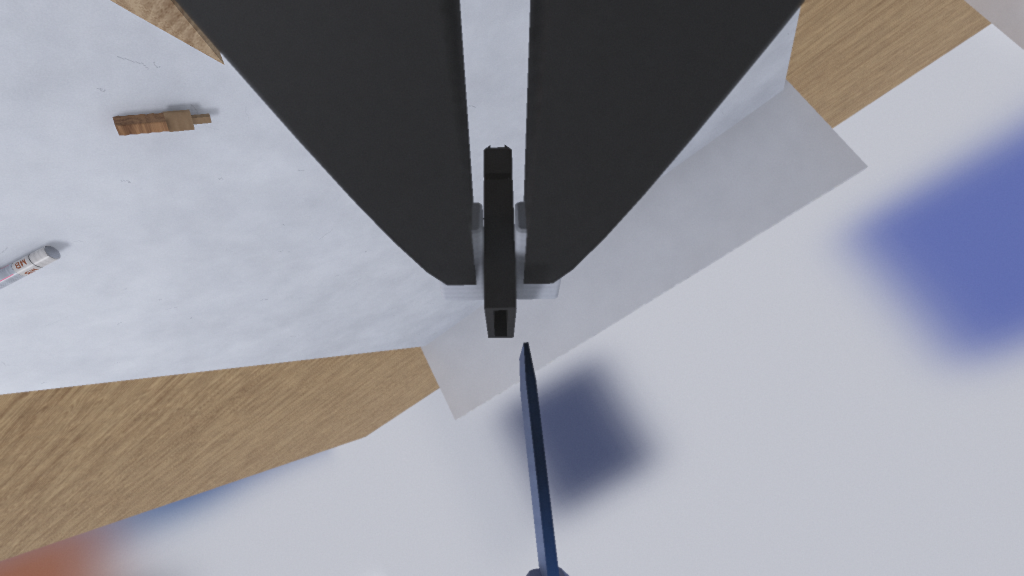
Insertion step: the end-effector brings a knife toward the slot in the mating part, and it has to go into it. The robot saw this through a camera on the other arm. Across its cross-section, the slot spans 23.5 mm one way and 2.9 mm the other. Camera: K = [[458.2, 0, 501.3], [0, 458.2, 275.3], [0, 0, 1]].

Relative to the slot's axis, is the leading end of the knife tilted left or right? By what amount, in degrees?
left, 4 degrees
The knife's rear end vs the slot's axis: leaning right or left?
right
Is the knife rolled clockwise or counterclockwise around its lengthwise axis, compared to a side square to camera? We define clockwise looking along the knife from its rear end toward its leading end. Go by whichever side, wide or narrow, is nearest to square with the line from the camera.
clockwise
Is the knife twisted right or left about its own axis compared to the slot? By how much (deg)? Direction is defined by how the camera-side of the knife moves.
right, 1 degree
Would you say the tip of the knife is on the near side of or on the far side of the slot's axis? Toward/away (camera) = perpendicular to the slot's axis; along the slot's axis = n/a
far side
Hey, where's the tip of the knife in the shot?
x=523, y=351
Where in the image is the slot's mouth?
x=500, y=324
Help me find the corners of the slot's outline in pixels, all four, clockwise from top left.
x=492, y=310, x=508, y=310, x=507, y=336, x=494, y=336
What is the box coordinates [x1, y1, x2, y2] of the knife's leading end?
[519, 342, 528, 358]
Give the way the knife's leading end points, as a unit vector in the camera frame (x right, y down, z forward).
[-0.09, -0.94, 0.34]
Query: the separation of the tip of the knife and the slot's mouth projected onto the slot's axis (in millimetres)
4.5 mm
